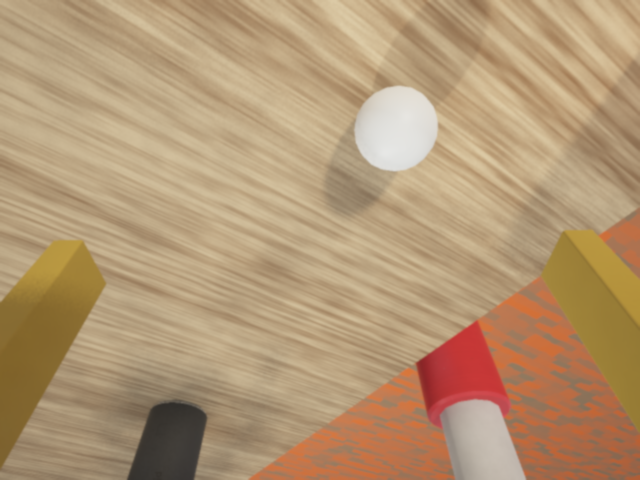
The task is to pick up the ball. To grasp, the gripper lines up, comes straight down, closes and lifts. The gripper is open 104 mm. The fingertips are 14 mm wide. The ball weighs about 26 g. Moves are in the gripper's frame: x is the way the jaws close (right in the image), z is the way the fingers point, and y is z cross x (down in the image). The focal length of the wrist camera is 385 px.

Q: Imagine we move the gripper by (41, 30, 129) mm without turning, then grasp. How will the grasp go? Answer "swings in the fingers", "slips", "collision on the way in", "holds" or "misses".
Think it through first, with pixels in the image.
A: Open fingertips: (299, 135) and (494, 131)
Their height above the table: 26 mm
Way in: clear.
The fingers overlap it by 18 mm from their tips.
Width at the pads: 42 mm
Once gripped, the pads press on it about 10° from head-on.
Weight: about 26 g
Center of mass: (395, 129), 1 mm horizontally from the middle of where it's gripped
The pads can hold that.
Answer: holds
